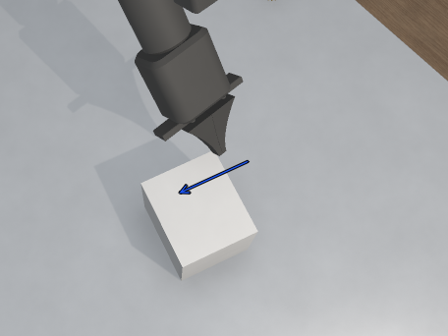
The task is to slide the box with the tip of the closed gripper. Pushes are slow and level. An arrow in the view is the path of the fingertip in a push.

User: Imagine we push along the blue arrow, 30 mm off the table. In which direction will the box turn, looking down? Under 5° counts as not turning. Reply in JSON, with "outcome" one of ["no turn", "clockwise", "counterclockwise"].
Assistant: {"outcome": "counterclockwise"}
